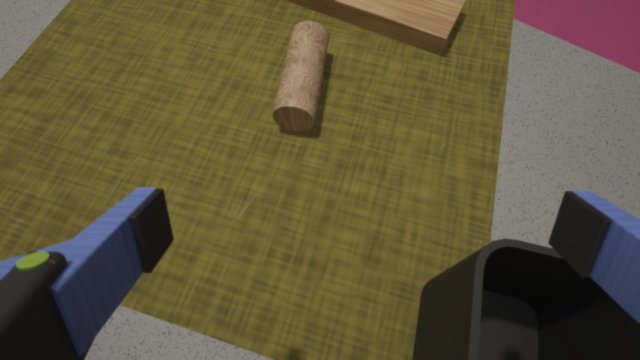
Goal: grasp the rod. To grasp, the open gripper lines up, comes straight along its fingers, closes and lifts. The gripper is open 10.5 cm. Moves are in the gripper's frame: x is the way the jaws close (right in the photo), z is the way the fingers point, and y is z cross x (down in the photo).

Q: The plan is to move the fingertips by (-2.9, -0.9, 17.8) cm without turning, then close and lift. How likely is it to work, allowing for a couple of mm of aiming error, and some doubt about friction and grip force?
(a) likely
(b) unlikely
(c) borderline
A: c

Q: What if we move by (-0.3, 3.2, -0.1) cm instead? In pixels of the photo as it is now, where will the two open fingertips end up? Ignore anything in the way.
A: (176, 307) and (518, 311)

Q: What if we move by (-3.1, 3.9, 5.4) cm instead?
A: (165, 228) and (393, 230)

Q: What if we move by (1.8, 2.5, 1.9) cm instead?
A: (255, 248) and (554, 251)

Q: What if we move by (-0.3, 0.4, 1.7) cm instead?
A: (182, 199) and (509, 202)

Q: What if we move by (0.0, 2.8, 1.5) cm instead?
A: (201, 263) and (506, 265)

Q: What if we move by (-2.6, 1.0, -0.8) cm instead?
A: (65, 260) and (462, 263)

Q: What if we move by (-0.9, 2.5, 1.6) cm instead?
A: (174, 253) and (479, 255)
